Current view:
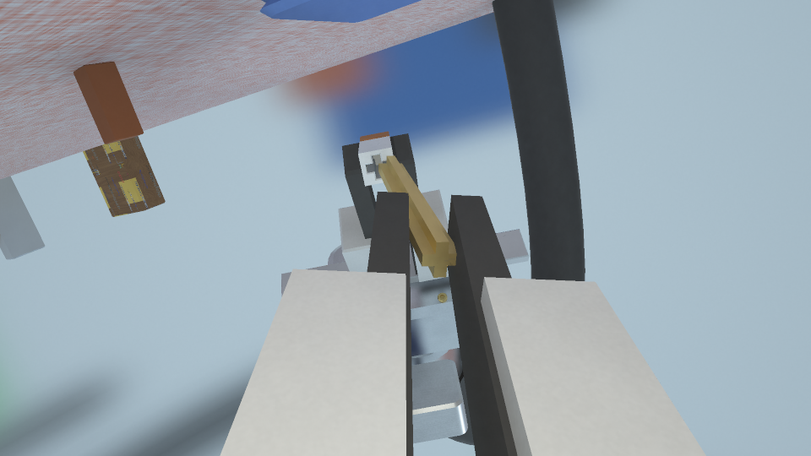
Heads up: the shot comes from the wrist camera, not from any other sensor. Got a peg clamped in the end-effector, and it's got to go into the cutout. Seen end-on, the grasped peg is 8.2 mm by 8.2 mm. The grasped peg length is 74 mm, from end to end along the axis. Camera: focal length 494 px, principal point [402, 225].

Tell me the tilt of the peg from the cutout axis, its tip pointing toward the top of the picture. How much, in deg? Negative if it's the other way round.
1.7

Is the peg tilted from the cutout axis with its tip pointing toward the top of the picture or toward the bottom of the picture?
up

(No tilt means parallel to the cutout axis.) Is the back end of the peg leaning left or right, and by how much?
Right, 6.3°

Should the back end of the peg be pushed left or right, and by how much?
Left, 6.3°

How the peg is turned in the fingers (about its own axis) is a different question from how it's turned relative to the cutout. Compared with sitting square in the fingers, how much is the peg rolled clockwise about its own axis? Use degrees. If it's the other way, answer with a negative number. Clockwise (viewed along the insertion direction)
0.2

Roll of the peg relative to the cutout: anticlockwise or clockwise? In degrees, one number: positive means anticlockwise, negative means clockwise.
-12.9

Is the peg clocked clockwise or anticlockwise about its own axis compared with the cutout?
clockwise

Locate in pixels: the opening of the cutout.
[378, 167]

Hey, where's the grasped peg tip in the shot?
[390, 167]

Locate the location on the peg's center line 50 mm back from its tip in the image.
[418, 218]

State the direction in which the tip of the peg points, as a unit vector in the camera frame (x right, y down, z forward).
[-0.17, -0.37, 0.91]

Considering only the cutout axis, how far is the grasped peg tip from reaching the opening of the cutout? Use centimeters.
Unclear from nearly end-on: about 0 to 0.7 cm. A side view would settle it.

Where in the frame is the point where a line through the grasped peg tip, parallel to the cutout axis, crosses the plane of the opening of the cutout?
[390, 166]

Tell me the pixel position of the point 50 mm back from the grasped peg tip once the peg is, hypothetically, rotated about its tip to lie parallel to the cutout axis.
[396, 214]
